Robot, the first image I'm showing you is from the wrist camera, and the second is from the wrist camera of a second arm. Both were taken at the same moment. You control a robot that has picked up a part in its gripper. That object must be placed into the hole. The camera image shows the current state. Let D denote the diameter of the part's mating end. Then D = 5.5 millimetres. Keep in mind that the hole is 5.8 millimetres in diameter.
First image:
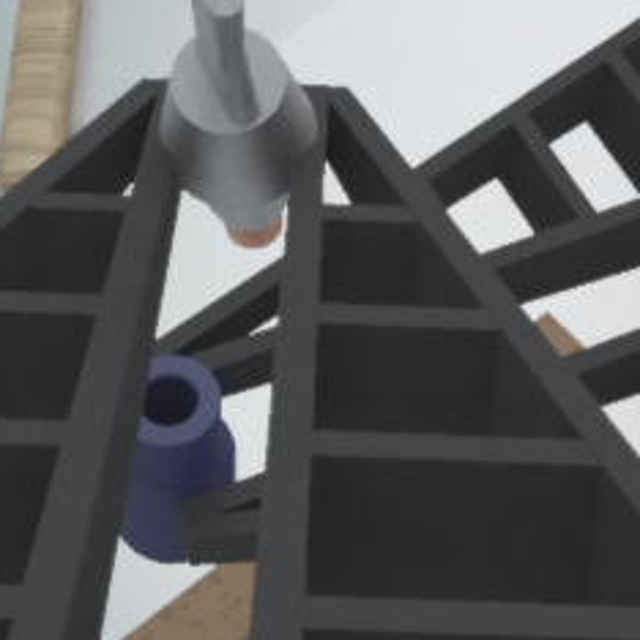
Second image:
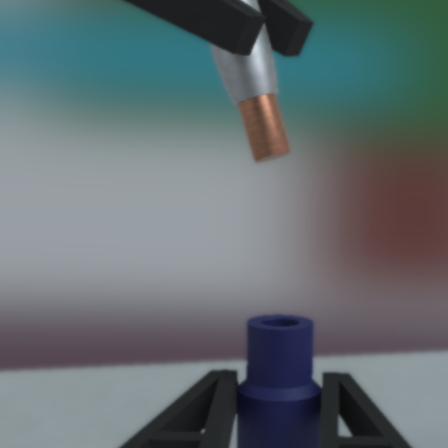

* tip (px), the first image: (253, 221)
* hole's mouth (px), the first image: (168, 399)
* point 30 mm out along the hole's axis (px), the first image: (157, 225)
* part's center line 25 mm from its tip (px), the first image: (239, 140)
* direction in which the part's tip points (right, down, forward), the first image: [-0.01, 0.36, 0.93]
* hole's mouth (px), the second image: (280, 321)
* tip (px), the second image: (273, 157)
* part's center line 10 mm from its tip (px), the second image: (253, 89)
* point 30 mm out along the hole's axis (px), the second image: (282, 127)
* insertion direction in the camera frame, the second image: [-0.02, 0.97, 0.25]
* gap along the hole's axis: 26.3 mm
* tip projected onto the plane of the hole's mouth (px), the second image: (271, 335)
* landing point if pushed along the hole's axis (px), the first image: (254, 373)
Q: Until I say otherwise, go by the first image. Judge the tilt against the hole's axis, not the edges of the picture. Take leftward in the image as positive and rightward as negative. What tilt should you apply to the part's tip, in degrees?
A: 3.5°
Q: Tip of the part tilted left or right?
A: Right
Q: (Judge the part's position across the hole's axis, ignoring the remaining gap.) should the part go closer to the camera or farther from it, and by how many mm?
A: closer to the camera, 2.6 mm
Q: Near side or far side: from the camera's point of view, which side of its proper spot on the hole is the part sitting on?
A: Far side
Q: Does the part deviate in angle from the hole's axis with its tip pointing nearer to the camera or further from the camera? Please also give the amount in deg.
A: 20.7° further
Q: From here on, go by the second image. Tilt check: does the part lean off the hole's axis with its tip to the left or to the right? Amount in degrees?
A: 17.0° right
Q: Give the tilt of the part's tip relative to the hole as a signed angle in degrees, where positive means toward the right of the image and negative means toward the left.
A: +17.0°
